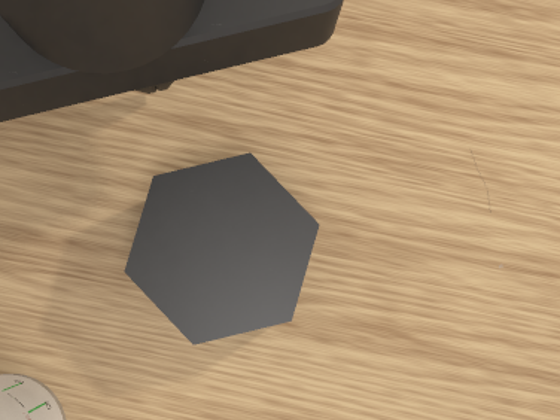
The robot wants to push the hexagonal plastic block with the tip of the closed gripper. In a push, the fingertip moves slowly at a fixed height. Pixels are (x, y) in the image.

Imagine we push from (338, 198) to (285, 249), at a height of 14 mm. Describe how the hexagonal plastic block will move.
It slides, and turns clockwise by about 15° (seen from above).
